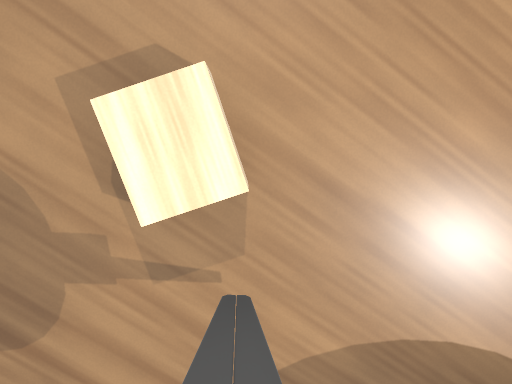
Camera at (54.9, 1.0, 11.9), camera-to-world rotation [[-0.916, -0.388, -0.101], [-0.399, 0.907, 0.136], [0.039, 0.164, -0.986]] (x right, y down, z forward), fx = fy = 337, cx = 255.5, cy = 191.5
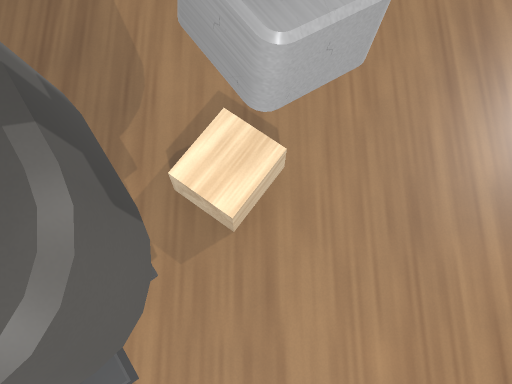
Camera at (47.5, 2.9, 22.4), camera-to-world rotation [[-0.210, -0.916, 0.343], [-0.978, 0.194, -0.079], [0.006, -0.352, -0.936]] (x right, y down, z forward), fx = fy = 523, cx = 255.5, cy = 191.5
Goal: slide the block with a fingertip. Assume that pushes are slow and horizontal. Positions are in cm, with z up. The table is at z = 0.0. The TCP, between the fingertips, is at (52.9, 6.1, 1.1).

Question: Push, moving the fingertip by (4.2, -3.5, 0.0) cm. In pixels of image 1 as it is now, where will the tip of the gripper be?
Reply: (157, 157)

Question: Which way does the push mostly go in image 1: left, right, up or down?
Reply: up

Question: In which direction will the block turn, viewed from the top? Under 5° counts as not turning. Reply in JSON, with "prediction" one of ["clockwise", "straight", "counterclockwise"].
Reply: {"prediction": "clockwise"}
